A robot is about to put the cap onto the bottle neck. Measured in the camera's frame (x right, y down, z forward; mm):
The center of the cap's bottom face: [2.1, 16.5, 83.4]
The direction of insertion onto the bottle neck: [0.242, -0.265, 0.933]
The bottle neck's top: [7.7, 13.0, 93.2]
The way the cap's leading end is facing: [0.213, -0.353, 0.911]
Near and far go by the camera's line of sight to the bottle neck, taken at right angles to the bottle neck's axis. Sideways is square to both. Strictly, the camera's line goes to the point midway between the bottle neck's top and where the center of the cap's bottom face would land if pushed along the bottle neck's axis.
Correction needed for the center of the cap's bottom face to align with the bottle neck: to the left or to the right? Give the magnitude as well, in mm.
right, 2.4 mm
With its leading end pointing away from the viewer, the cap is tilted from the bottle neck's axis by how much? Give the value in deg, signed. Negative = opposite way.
-4
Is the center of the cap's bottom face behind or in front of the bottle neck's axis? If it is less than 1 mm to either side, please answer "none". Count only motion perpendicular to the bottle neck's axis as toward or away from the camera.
behind
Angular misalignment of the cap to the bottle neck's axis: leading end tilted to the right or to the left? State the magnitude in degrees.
left, 3°
